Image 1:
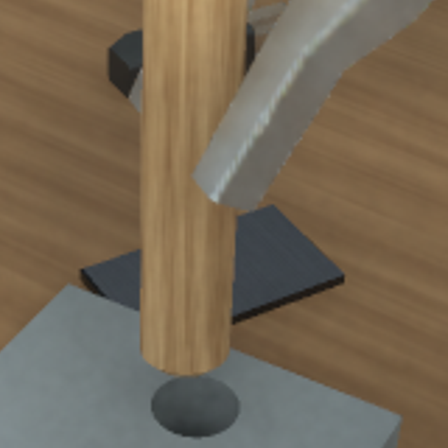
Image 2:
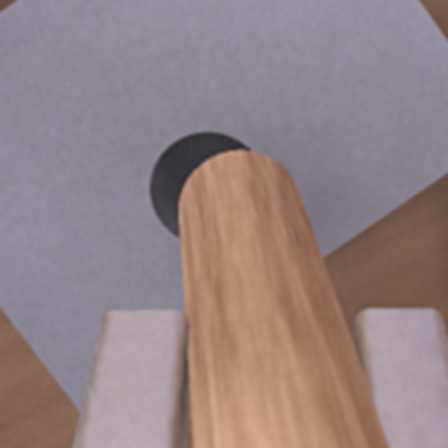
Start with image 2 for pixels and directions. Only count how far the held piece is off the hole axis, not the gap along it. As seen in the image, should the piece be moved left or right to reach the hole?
Left
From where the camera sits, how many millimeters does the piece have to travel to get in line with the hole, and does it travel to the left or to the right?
4.5 mm, to the left
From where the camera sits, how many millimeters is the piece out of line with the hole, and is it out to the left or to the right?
4.5 mm, to the right
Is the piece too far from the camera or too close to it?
Too close to the camera, by 1.1 mm.
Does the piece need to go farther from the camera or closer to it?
Farther from the camera, by 1.1 mm.
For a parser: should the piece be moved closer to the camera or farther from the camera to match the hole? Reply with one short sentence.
It should be moved farther from the camera.
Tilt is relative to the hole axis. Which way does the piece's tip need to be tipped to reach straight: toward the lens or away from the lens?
Away from the lens, by 2°.
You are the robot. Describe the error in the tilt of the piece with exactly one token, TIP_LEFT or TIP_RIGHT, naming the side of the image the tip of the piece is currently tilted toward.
TIP_LEFT
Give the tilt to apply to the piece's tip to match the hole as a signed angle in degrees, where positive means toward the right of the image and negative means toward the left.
+7°
